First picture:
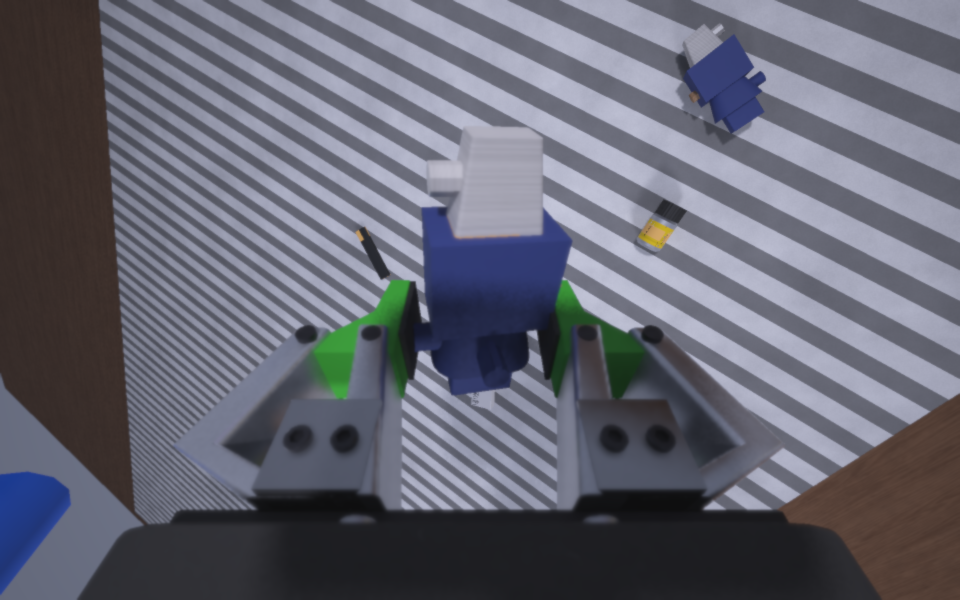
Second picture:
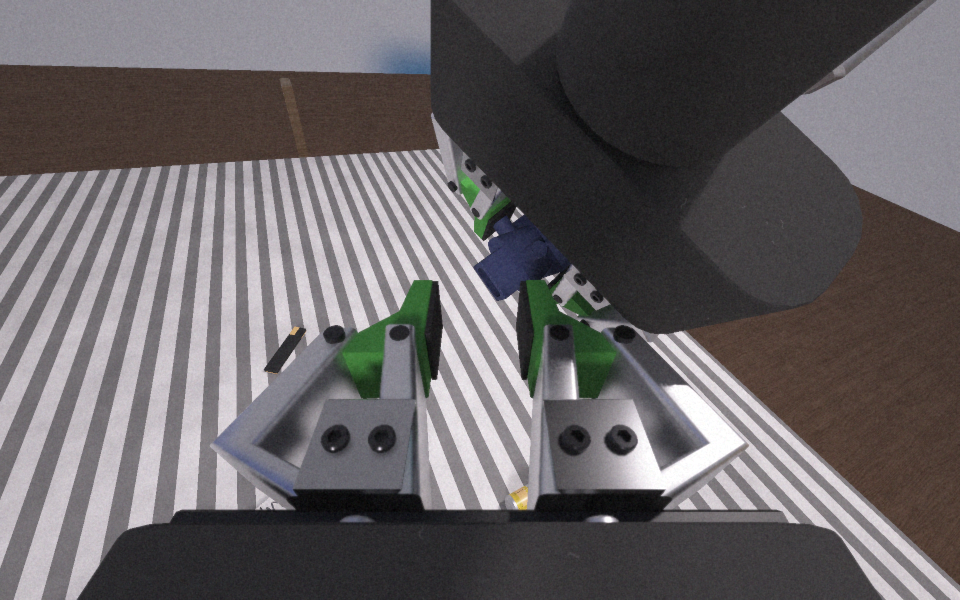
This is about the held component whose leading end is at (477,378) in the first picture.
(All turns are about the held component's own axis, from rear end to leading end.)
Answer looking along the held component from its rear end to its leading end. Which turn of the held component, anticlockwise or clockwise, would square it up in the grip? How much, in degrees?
clockwise, 13°

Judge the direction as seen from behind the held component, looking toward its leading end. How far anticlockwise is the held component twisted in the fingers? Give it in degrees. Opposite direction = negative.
13

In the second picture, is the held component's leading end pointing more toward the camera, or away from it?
toward
